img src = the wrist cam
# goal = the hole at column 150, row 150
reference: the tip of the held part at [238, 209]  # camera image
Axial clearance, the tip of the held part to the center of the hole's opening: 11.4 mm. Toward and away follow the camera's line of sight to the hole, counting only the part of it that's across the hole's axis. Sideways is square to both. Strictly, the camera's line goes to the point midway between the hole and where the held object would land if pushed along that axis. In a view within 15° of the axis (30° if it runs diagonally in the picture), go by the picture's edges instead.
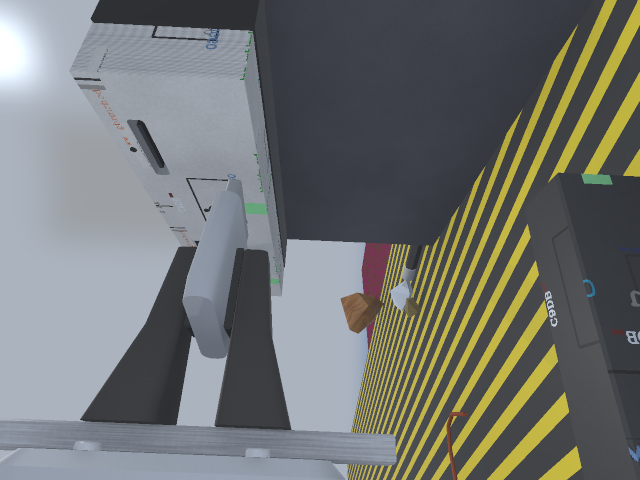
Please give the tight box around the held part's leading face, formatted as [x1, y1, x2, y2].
[227, 178, 248, 236]
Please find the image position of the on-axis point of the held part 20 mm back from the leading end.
[227, 253]
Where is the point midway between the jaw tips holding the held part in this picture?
[225, 254]
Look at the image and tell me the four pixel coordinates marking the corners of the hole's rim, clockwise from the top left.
[125, 119], [143, 120], [171, 175], [156, 174]
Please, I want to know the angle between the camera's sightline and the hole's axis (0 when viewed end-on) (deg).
55
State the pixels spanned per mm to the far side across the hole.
1.9
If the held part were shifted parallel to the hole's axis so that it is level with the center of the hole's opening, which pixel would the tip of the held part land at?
[243, 181]
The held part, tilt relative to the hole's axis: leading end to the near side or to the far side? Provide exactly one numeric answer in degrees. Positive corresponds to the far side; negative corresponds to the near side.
16
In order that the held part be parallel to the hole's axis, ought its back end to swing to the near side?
No
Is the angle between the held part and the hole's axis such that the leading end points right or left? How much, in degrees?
6 deg right
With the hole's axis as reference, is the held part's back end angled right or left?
Left
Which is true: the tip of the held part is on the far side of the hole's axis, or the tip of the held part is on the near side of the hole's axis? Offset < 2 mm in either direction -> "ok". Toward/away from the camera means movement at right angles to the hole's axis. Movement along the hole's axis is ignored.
Far side
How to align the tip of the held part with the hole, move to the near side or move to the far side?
Near side
